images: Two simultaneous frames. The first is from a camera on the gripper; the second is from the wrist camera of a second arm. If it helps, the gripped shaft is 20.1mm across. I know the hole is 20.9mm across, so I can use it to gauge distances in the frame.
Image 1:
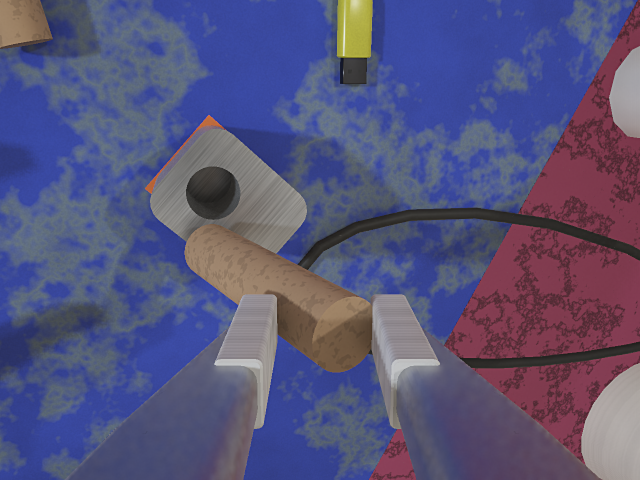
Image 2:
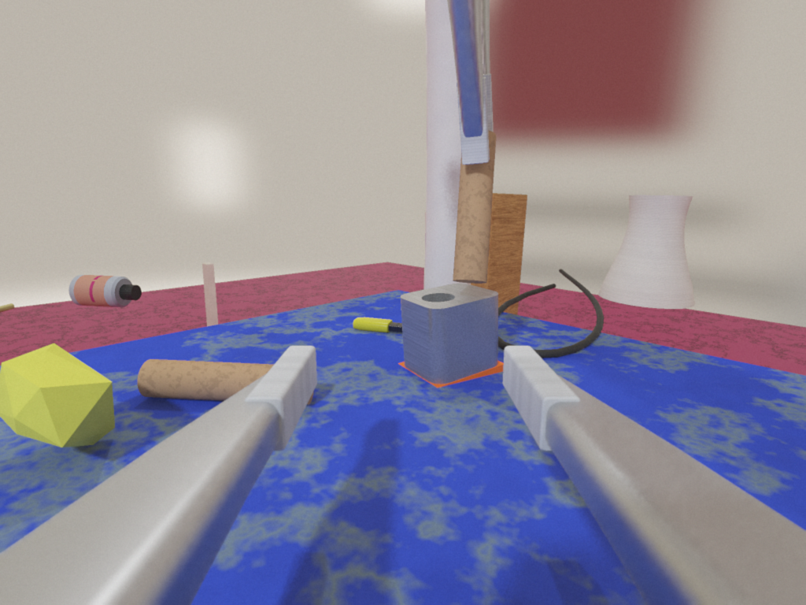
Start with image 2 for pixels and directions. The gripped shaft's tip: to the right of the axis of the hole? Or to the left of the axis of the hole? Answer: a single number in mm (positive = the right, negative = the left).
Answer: 19
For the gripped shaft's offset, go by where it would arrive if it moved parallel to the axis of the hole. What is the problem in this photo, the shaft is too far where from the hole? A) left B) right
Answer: B
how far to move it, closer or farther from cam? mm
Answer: farther, 6 mm
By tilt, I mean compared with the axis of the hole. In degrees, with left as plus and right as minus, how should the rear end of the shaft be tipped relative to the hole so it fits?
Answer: +5°
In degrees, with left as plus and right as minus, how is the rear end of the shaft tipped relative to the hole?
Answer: -5°
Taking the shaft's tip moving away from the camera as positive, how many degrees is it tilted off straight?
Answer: -19°
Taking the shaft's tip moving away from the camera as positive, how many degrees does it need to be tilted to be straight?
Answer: 19°
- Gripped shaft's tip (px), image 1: (210, 250)
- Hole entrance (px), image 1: (213, 193)
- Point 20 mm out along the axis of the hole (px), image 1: (216, 201)
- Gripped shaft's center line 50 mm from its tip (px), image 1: (273, 289)
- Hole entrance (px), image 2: (438, 297)
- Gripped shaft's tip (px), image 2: (469, 281)
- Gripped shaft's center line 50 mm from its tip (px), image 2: (475, 198)
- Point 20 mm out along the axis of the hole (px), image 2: (437, 265)
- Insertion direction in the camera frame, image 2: [0.05, 0.96, 0.27]
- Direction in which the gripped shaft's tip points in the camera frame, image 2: [-0.07, 1.00, -0.04]
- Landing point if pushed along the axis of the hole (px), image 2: (469, 299)
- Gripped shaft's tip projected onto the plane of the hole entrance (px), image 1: (208, 243)
